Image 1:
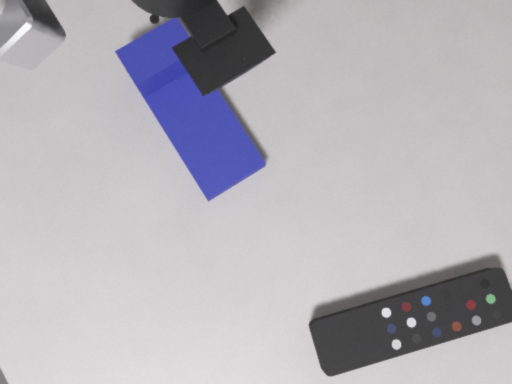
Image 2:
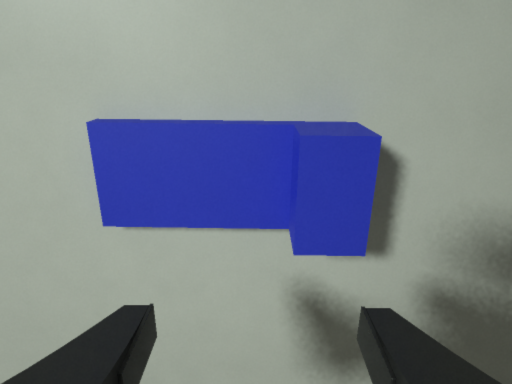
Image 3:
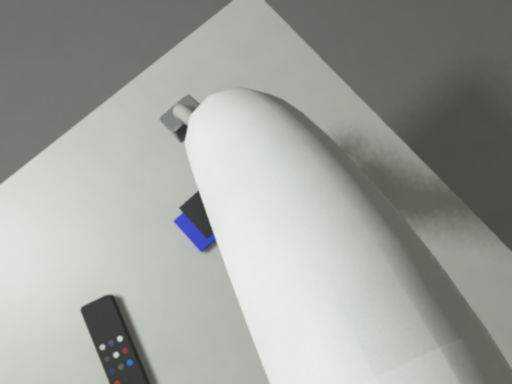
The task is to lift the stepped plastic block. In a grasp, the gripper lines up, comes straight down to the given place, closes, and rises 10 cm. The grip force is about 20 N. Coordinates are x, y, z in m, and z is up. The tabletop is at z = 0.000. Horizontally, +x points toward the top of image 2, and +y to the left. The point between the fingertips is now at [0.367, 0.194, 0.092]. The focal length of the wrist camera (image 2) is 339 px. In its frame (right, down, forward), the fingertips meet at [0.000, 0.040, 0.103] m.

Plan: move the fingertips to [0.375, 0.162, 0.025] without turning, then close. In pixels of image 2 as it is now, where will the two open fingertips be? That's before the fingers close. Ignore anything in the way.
[258, 208] and [387, 209]

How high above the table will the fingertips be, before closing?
0.025 m

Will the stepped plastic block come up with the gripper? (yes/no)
yes
